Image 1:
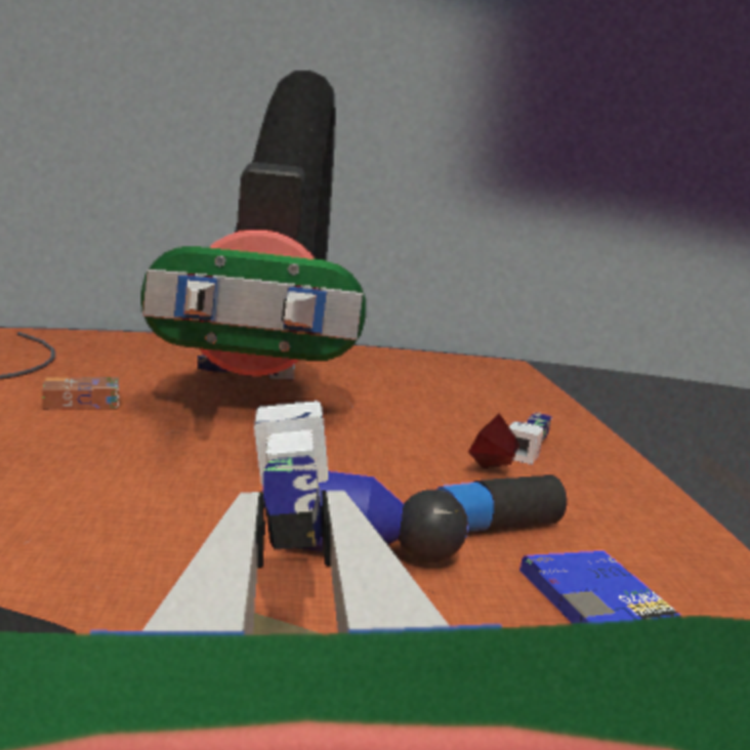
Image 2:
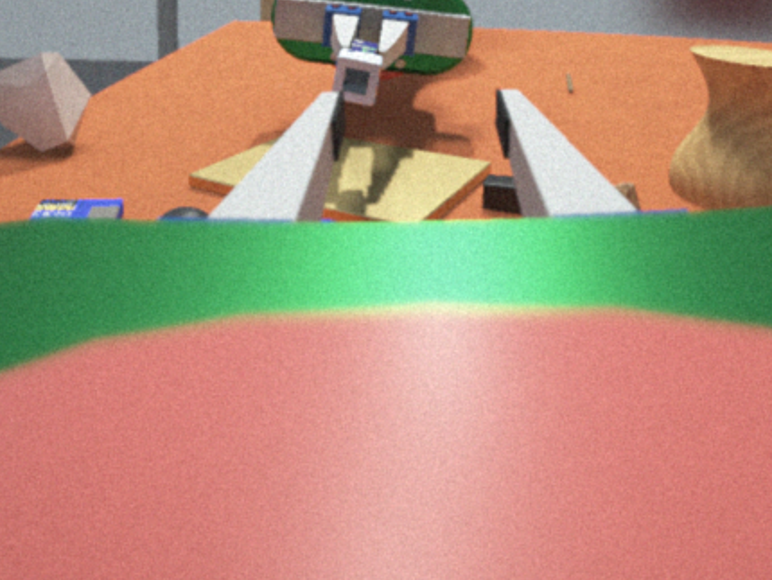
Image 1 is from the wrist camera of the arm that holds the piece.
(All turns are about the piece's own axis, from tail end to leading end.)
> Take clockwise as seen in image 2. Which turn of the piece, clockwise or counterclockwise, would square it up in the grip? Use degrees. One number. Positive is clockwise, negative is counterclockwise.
-5
